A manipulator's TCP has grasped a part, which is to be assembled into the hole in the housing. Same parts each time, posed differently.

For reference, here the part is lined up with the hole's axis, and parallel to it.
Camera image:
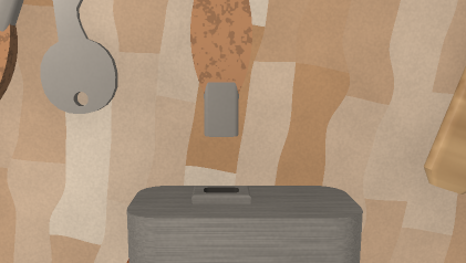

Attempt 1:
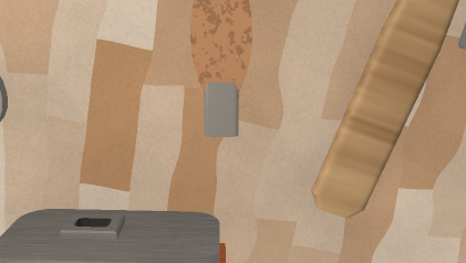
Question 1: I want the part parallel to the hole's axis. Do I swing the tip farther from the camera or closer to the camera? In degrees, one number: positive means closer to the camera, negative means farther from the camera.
-6
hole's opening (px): (93, 222)

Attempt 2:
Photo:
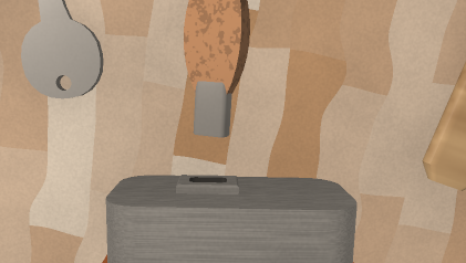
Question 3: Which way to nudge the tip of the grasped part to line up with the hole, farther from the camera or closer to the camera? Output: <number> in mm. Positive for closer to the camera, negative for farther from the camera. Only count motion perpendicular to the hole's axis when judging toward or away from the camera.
5.7
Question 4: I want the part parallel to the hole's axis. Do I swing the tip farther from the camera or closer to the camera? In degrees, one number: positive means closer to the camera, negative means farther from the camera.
0
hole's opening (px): (208, 179)

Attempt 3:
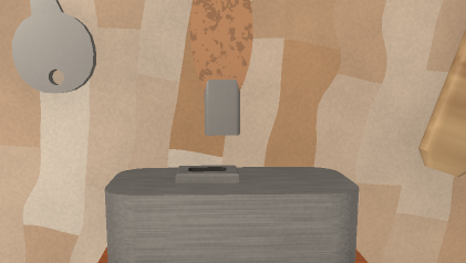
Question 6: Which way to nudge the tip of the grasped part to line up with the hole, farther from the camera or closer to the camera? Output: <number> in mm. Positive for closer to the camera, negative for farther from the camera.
3.7
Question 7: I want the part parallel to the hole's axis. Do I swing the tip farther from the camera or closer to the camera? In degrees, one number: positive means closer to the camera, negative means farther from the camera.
-3
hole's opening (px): (207, 169)

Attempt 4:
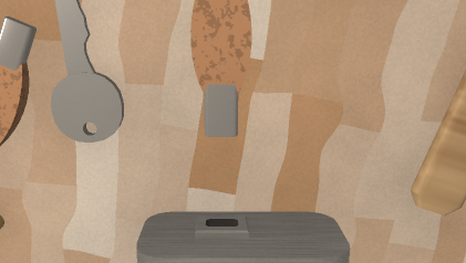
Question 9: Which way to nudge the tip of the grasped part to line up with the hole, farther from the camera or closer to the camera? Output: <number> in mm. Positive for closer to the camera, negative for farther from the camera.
-3.1
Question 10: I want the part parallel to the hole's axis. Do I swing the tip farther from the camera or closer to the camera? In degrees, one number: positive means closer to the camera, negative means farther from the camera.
0
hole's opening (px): (221, 222)

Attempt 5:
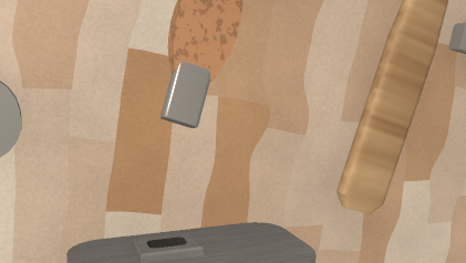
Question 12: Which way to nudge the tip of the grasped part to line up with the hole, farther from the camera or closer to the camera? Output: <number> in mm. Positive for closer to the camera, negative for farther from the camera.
0.7
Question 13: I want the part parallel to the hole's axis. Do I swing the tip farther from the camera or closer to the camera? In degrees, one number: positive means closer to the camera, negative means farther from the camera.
-15
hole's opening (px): (166, 242)

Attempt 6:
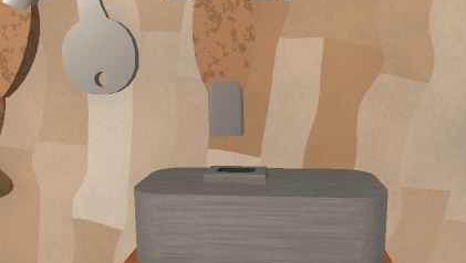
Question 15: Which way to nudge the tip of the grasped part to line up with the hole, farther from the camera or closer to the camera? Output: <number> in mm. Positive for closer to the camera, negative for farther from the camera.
4.2
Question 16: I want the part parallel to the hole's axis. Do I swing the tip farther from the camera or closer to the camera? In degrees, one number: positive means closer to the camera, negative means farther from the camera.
-1
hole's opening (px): (236, 169)

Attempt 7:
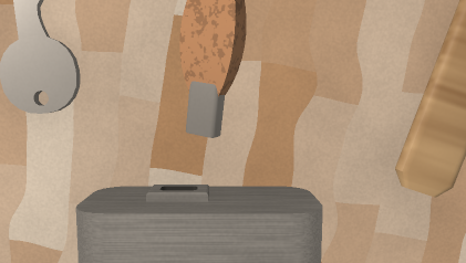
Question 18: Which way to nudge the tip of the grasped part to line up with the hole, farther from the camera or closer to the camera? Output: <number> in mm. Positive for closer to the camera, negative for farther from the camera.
5.7
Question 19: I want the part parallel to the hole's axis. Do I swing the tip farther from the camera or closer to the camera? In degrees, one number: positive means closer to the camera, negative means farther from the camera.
7
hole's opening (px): (179, 188)
